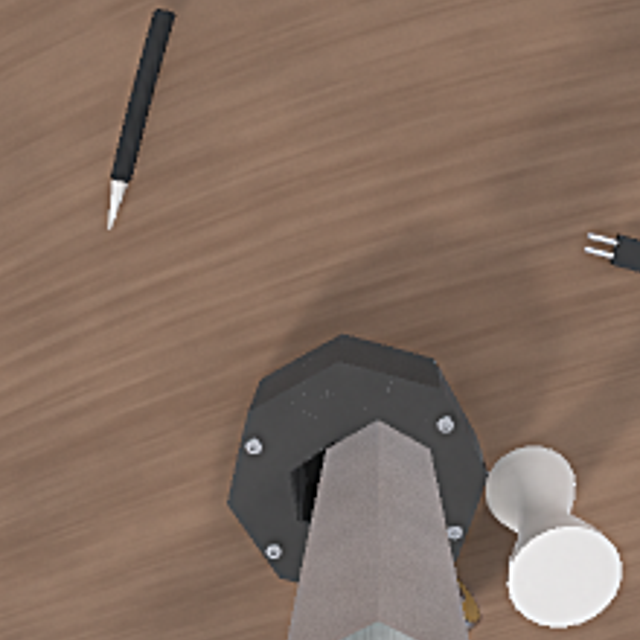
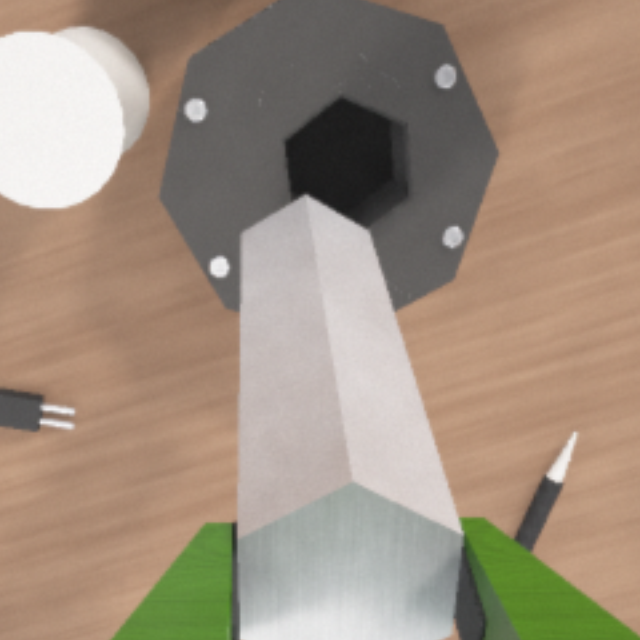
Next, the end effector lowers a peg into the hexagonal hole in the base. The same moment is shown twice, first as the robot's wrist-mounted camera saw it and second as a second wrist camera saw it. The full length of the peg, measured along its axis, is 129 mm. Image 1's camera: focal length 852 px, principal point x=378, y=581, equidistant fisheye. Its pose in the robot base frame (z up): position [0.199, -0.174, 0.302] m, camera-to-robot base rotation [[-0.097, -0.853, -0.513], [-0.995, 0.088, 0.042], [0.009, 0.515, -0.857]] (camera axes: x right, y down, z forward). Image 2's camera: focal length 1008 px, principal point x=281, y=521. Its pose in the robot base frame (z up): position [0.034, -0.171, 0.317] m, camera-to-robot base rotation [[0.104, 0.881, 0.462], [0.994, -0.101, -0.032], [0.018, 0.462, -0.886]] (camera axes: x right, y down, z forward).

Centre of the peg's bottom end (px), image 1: x=378, y=477
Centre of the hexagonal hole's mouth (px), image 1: x=341, y=491
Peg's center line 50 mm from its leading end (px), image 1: x=378, y=538
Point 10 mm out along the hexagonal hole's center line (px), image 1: x=340, y=504
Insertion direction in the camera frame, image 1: [-0.01, -0.52, 0.86]
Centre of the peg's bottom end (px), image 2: x=305, y=267
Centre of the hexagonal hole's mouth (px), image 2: x=347, y=170
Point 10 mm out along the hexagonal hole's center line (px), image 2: x=350, y=176
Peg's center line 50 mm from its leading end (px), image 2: x=316, y=352
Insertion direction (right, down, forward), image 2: [-0.02, -0.46, 0.89]
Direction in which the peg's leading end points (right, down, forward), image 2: [-0.03, -0.56, 0.83]
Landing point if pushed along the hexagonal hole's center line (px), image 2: x=300, y=241
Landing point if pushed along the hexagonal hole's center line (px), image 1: x=377, y=441
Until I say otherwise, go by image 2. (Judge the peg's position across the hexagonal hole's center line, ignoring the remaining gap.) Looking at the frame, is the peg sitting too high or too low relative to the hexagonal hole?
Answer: Too low
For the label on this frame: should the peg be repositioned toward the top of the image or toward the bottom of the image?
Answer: Top
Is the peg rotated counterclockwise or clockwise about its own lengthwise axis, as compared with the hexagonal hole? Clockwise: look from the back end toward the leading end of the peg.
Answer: Clockwise
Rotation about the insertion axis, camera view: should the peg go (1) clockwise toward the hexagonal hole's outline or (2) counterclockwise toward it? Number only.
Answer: 2
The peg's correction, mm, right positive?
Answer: 12.2 mm
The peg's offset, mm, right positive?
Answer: -12.2 mm
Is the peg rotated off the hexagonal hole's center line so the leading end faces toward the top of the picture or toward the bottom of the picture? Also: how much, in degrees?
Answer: Up, 6°
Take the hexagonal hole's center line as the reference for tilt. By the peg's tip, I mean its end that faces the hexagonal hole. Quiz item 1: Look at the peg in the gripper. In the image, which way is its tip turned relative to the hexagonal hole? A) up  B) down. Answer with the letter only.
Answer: A
